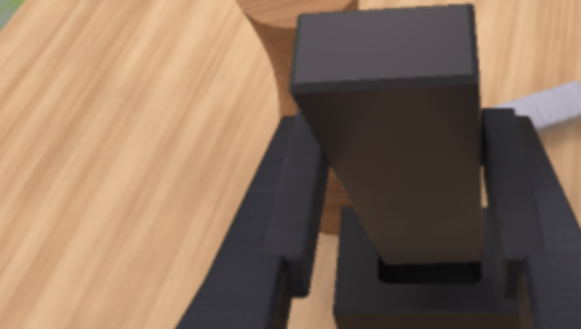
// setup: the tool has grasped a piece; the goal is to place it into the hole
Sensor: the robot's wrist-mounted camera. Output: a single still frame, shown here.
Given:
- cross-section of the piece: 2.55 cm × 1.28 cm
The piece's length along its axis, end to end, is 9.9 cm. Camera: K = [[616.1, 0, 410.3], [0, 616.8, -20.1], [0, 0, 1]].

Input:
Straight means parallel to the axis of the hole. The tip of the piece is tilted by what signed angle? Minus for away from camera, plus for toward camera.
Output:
-9°
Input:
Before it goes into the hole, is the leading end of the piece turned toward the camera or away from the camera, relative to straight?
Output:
away
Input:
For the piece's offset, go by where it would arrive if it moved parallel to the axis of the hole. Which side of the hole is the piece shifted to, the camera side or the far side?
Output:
The camera side, 1.9 mm.
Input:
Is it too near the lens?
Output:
Yes
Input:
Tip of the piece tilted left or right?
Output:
Right
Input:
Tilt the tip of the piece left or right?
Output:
Left
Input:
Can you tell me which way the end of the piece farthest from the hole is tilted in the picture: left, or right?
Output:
Left
